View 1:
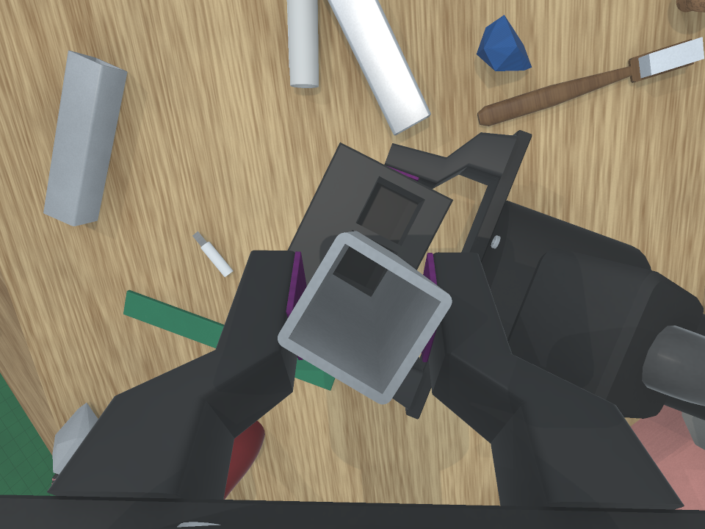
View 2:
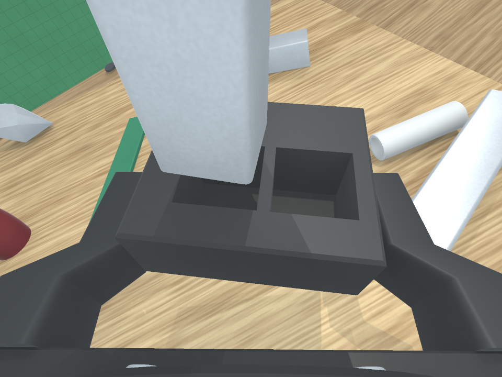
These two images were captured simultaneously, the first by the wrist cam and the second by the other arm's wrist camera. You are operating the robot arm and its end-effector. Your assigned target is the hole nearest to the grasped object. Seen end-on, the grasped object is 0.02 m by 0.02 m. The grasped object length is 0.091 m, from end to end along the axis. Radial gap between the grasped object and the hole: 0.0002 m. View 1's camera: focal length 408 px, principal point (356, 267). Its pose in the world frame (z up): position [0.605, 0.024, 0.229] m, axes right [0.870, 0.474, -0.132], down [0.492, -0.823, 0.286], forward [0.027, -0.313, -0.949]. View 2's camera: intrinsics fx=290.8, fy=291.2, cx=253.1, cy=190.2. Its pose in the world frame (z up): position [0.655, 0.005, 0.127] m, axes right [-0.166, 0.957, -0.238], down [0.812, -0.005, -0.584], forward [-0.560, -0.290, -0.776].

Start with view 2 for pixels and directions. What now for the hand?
Roll the grasped object 4 degrees counterclockwise, as seen from its back end. Then slide it straight in.
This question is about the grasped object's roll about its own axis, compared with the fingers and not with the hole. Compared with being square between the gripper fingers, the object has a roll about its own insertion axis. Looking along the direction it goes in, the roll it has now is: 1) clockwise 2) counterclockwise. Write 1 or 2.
1
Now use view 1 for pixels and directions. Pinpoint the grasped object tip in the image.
(363, 266)
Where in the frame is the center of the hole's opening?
(363, 264)
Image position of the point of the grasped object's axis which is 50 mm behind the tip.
(363, 284)
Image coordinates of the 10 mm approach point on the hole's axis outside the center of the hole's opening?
(363, 266)
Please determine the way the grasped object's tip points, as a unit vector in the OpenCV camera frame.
[0.02, -0.09, 1.00]
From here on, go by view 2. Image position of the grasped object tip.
(216, 143)
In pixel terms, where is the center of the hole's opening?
(221, 172)
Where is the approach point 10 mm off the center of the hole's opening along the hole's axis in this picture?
(217, 145)
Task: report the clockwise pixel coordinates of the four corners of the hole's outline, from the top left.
(191, 140), (265, 146), (256, 210), (171, 202)
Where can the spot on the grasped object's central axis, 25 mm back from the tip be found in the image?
(197, 29)
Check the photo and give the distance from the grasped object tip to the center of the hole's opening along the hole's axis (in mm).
10.6 mm
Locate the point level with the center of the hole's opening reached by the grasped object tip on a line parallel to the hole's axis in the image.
(221, 172)
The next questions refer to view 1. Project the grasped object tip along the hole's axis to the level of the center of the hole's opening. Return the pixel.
(363, 264)
